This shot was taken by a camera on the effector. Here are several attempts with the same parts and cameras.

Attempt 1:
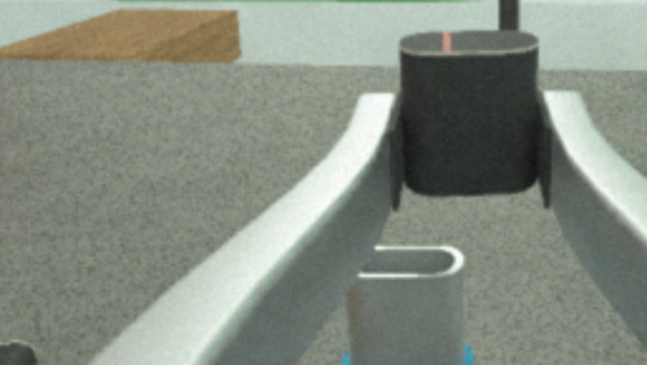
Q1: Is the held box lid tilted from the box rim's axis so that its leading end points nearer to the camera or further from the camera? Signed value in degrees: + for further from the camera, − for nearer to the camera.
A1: 2
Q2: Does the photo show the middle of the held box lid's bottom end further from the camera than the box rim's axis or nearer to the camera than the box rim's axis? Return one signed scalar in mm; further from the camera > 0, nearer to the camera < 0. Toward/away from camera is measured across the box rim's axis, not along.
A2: 5.6
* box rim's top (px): [403, 261]

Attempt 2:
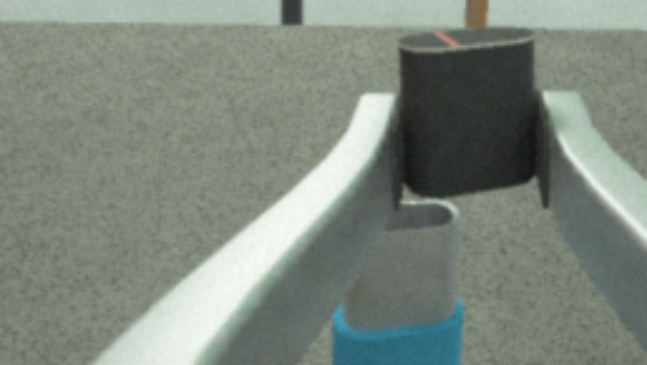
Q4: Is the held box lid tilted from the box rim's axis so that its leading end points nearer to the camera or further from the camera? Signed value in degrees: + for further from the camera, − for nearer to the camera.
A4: -4
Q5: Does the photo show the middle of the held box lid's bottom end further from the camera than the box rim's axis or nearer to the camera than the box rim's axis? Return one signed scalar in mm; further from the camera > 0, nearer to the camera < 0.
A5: 3.1
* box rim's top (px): [402, 216]

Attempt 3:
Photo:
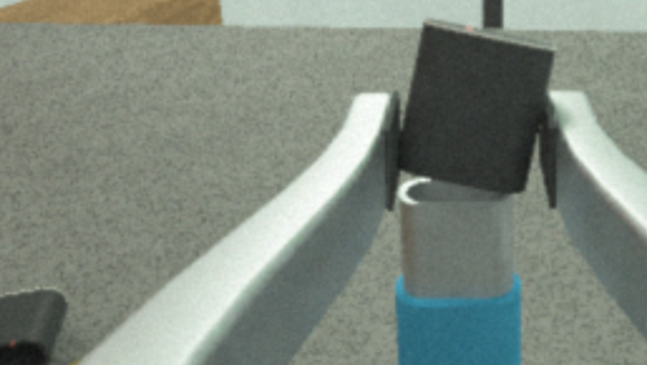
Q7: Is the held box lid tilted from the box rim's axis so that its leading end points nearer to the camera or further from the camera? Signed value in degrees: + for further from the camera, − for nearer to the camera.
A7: -12
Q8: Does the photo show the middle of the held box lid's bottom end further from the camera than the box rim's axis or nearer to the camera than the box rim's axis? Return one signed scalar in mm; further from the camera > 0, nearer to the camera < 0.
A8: -3.0
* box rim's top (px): [456, 190]

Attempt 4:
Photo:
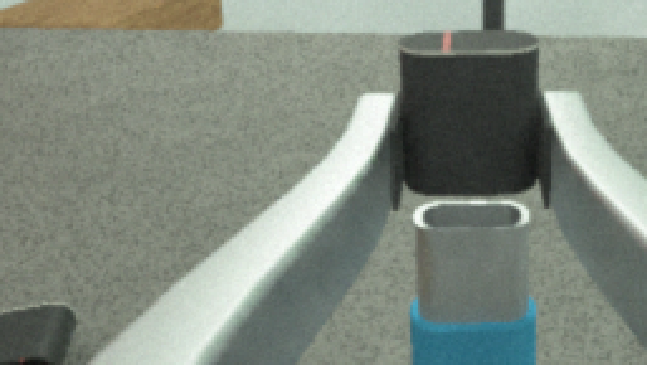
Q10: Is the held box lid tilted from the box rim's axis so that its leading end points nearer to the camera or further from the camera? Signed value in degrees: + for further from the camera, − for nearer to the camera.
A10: 0
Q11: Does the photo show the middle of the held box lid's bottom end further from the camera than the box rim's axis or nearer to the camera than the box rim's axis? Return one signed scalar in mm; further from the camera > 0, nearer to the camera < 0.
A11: 0.0
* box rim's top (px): [471, 215]

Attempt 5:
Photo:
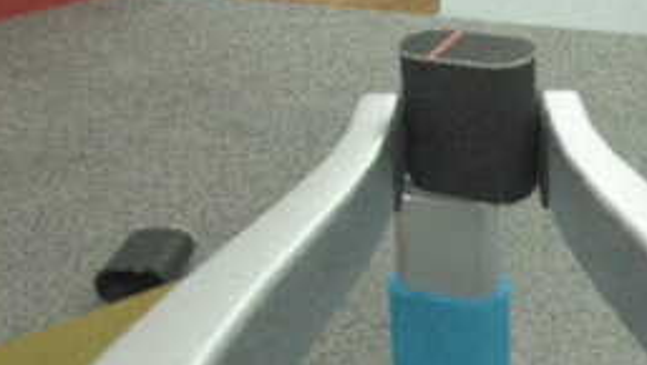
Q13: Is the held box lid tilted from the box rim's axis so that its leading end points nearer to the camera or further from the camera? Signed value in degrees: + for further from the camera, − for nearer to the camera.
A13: 5
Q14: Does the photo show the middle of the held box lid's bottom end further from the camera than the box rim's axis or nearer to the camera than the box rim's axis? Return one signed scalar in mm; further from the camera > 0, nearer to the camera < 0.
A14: -4.3
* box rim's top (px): [446, 189]

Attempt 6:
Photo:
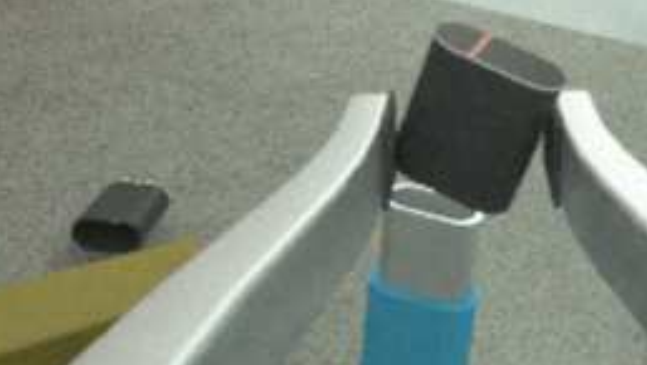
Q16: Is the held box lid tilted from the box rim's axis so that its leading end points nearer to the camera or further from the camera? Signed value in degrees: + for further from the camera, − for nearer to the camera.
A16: 4
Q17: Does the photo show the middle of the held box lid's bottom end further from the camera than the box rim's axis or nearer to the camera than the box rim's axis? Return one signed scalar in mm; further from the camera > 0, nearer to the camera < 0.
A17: -15.2
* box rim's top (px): [433, 203]

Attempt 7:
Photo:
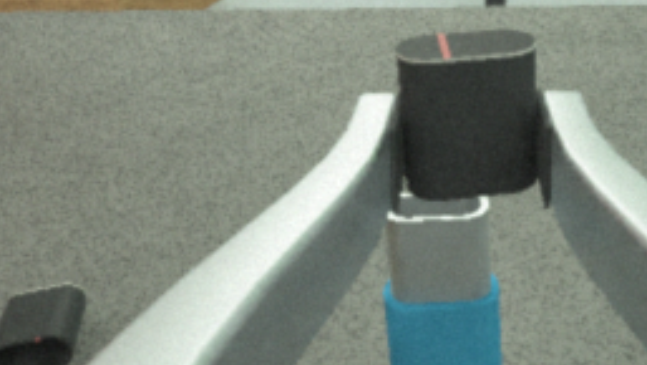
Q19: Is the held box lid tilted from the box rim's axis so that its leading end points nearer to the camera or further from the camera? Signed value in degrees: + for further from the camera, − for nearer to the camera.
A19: 0
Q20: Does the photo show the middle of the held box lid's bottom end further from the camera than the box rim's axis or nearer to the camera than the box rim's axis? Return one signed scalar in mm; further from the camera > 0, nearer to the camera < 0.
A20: -11.3
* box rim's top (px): [435, 205]

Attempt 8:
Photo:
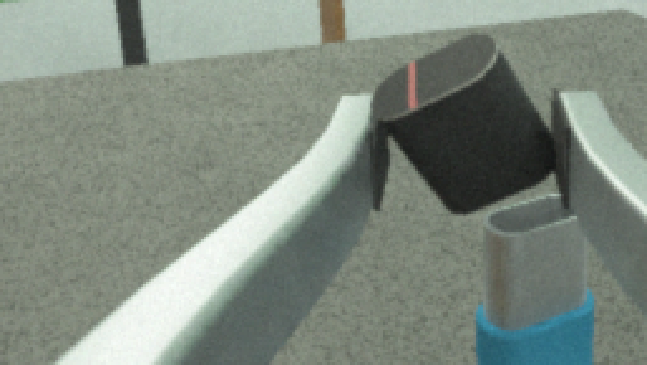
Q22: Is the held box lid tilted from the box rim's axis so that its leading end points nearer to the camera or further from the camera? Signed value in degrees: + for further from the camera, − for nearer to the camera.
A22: 21
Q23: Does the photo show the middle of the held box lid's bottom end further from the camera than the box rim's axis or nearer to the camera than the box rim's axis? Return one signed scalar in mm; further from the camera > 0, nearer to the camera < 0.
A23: 1.2
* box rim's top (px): [536, 213]
